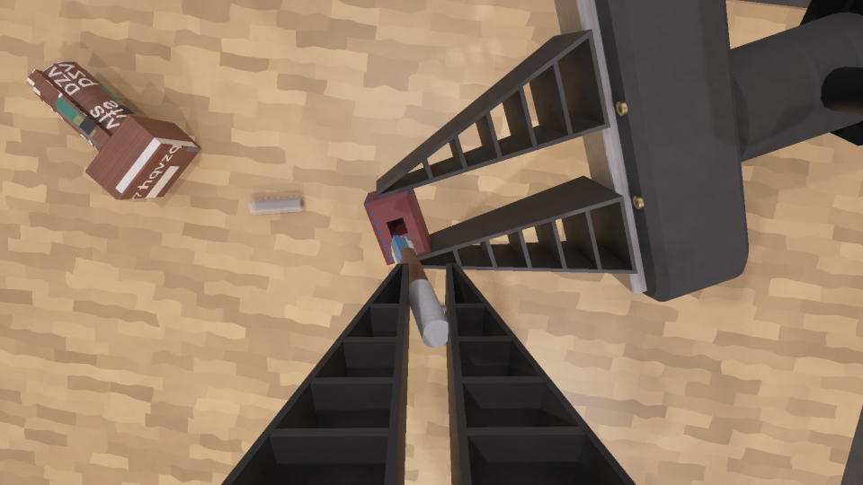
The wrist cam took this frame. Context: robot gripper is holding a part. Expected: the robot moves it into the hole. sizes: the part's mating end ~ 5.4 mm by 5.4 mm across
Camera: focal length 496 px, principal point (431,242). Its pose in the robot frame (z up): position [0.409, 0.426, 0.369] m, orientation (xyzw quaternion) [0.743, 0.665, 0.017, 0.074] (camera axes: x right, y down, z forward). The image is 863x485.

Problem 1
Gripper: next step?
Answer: Swing the part's back end 14° to the left and 3° toward the viewer, pivoting on its tip. Twist it 30° anticlockwise, as seen from its back end. Shift the part 1.6 mm to the left and 1.1 mm toward the viewer. Then guide it straight in.

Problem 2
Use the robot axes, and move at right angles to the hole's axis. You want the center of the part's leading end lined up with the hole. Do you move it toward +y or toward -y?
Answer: -y

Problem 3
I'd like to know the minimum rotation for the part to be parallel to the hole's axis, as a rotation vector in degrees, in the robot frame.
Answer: [12, -7, -3]

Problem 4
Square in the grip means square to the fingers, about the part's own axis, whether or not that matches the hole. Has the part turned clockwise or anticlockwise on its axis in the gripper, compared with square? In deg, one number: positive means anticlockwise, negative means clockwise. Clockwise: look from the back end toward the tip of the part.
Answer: -13

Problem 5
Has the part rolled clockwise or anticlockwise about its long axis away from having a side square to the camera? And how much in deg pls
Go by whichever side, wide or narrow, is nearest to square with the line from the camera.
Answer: 31° clockwise
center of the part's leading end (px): (399,243)
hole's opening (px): (397,227)
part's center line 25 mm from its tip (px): (414,280)
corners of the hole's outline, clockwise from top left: (386,222), (402,217), (408,233), (391,238)
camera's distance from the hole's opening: 17.7 cm
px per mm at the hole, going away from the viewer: 2.6
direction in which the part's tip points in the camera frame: [-0.23, -0.43, 0.87]
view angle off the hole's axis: 20°
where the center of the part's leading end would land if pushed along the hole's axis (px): (401,231)
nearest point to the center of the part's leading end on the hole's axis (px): (395,239)
